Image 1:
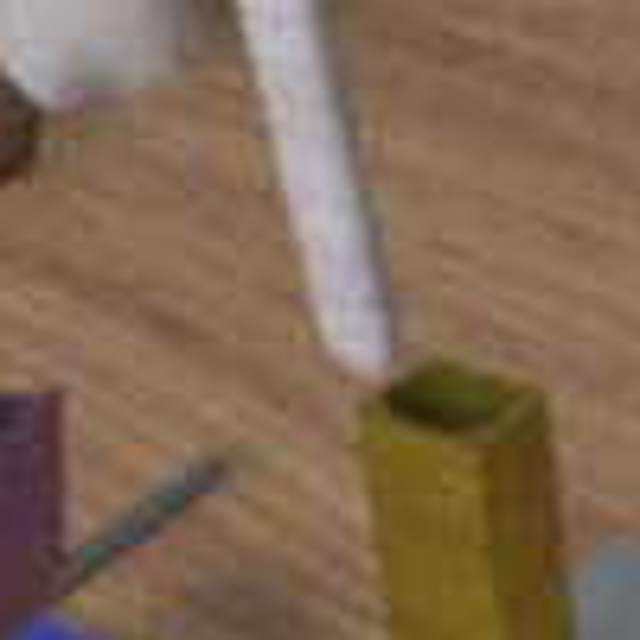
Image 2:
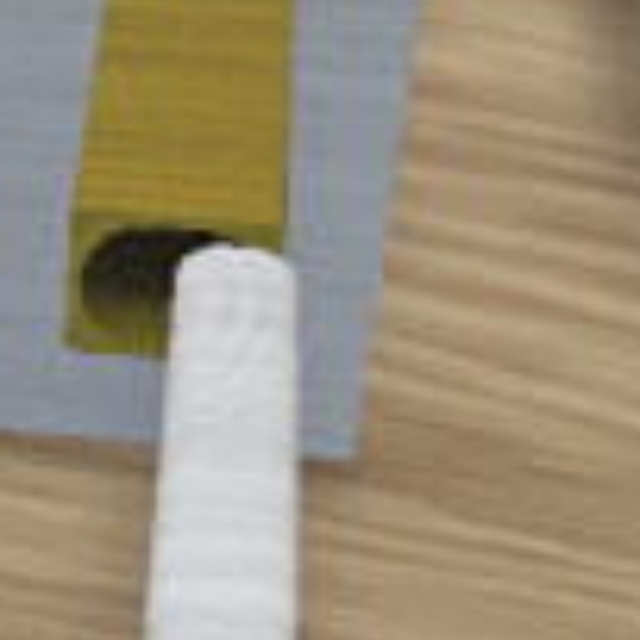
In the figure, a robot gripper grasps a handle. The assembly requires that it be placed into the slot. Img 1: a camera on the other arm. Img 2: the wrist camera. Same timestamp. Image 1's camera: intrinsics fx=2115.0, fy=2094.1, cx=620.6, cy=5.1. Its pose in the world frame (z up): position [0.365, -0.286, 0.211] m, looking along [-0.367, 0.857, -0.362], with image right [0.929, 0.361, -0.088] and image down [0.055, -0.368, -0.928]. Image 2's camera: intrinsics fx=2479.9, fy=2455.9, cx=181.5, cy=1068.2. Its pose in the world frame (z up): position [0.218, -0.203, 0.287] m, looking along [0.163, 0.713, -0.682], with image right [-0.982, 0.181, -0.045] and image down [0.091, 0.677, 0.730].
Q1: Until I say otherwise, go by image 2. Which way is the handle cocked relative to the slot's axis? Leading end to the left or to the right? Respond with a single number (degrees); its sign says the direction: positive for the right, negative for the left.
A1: 0
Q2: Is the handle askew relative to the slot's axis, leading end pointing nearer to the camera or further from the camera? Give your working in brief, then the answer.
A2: If it were straight, the handle would be seen about 29° from end-on
It's seen about 24° from end-on
Its back end leans 29 - 24 = 5° nearer to the camera, so its leading end points further from the camera
Final answer: Further
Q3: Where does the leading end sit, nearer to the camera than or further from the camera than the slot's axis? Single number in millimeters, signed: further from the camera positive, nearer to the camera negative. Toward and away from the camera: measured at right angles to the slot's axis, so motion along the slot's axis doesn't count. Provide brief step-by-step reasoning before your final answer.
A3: Image 2: leading end at (237, 266), slot at (173, 290)
Image 1: leading end at (369, 362), slot at (450, 399)
Let g be the gap along the axis, d the offset away from image 2's camera, and s the offset to the right in image 2
s ≈ 5.9 mm
In image 2 it looks -2.6 mm out along the axis: 0.49 g + 0.87 d - 0.02 s = -2.6
In image 1 it looks 6.0 mm out along the axis: 0.86 g + 0.37 d + 0.36 s = 6.0
Solving: g = 7.6 mm, d = -7.1 mm
Final answer: -7.1
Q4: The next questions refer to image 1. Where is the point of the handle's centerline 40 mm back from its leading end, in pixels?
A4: (301, 79)
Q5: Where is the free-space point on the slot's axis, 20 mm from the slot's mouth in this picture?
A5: (431, 259)
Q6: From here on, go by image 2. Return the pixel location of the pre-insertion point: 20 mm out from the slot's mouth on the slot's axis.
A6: (162, 403)
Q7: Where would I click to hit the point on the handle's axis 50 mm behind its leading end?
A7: (225, 539)
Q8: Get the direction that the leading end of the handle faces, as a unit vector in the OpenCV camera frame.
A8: [0.04, -0.66, 0.75]
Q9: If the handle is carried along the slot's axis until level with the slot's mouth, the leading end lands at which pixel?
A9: (240, 225)
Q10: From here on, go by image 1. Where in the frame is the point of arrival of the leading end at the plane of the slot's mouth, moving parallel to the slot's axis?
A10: (377, 415)
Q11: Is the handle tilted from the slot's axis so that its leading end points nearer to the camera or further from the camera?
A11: Further
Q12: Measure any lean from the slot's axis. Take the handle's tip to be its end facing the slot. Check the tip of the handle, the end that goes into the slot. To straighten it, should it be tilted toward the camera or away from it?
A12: Toward the camera
